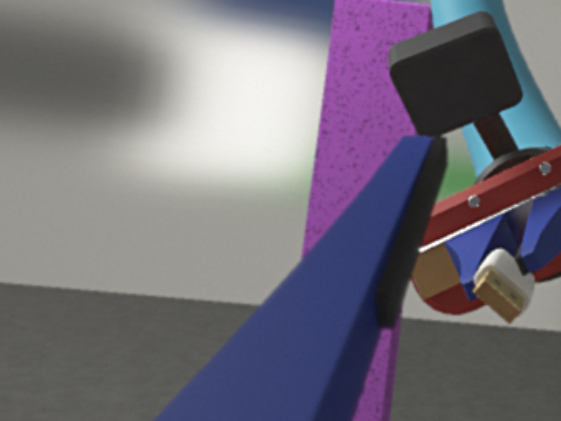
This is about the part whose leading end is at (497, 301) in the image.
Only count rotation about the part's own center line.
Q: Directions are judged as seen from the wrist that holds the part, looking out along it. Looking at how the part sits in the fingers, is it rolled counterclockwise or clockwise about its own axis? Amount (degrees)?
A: 24° clockwise
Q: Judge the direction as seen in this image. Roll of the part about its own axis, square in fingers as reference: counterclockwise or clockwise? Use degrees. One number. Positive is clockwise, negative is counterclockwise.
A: -24
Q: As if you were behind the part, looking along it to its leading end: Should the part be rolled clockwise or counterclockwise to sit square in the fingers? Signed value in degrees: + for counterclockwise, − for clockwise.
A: 24
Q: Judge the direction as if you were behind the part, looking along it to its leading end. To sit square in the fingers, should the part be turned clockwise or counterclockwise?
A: counterclockwise
